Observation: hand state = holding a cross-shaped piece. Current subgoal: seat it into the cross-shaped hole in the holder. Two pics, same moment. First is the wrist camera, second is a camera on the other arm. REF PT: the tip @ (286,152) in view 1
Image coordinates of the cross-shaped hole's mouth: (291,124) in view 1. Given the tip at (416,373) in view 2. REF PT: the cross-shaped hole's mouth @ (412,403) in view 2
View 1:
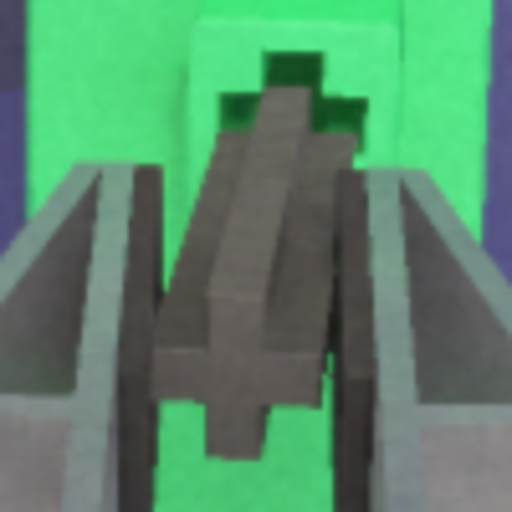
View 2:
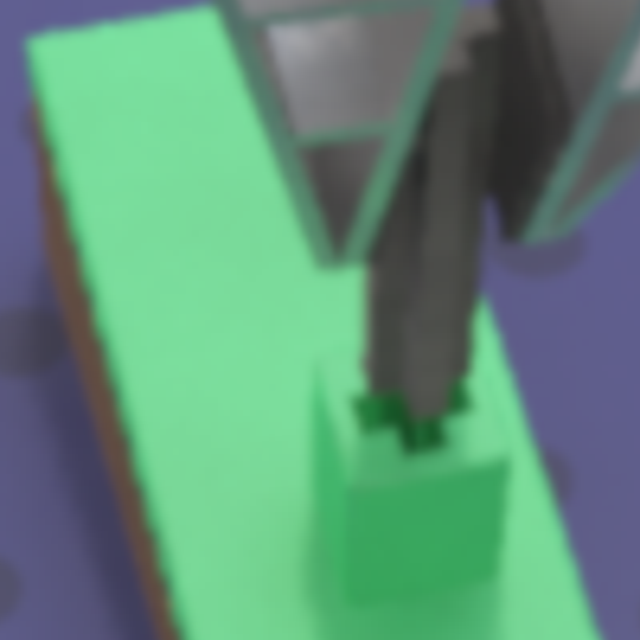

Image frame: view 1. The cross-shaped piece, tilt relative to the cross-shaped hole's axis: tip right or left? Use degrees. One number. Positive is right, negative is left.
0
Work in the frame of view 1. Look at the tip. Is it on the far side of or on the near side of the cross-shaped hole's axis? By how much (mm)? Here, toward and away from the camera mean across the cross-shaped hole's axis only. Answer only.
Far side, 1 mm
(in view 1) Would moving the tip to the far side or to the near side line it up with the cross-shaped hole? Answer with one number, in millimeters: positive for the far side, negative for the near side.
-1
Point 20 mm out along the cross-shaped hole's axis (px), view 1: (270,213)
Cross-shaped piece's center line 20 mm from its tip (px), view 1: (264,246)
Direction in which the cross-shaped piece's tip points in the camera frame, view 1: [0.09, -0.28, 0.96]
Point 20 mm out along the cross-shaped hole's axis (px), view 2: (421,252)
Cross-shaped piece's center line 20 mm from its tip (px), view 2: (425,217)
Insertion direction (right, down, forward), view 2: [-0.08, 0.56, 0.82]
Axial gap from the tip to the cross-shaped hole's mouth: 5 mm
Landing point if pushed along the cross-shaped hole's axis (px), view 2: (414,409)
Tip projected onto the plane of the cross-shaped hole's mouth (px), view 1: (291,132)
